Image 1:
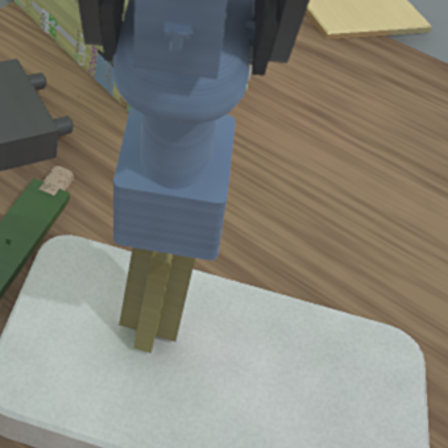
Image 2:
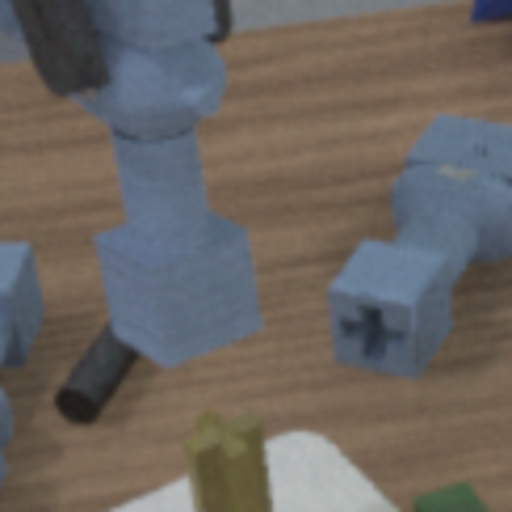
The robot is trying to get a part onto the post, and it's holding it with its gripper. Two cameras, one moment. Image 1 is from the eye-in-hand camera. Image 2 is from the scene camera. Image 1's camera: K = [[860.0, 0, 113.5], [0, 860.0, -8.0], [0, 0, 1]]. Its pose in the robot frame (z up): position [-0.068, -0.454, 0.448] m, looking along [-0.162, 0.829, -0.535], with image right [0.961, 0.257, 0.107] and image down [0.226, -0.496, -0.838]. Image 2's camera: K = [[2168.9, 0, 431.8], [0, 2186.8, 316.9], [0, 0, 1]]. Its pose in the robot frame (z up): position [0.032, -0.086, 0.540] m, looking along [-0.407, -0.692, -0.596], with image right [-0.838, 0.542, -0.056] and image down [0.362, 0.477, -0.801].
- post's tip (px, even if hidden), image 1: [168, 231]
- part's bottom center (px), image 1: [171, 208]
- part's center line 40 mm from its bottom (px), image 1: [184, 51]
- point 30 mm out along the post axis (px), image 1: [192, 113]
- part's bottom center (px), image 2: [187, 331]
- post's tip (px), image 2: [221, 424]
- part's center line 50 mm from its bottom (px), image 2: [134, 29]
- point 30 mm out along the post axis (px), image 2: [198, 270]
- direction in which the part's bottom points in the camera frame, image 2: [0.11, 0.89, 0.44]
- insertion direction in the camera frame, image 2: [0.06, 0.80, 0.60]
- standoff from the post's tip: 13.9 mm
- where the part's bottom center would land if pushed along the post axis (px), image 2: [198, 400]
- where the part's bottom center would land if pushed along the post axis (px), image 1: [160, 261]
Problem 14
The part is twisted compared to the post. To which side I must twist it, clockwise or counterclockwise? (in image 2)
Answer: Clockwise
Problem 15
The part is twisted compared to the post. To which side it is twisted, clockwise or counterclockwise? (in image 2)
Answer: Counterclockwise
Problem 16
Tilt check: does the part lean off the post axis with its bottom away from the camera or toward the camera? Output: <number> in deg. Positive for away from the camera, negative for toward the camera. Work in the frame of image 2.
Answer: -10.9
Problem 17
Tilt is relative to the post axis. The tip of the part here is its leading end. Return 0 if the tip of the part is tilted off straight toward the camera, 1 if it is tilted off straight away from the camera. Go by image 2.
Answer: 0
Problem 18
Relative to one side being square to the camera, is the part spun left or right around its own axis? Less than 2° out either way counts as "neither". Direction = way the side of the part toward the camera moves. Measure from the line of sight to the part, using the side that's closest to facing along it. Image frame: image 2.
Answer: right
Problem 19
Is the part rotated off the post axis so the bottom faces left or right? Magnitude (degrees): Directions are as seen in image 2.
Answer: right, 1.1°
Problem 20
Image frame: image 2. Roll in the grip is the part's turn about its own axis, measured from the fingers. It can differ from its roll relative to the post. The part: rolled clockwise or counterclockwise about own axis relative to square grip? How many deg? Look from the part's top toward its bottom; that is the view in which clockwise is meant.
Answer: clockwise, 3.7°
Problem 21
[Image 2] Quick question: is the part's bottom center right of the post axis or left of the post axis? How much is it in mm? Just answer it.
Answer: left, 3.1 mm
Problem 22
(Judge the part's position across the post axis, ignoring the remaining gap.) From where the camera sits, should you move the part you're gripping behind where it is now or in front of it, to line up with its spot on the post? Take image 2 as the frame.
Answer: In front
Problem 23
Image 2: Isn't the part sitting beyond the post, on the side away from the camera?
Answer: Yes
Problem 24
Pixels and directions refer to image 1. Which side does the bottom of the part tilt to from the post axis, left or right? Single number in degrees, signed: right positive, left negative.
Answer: +3.8
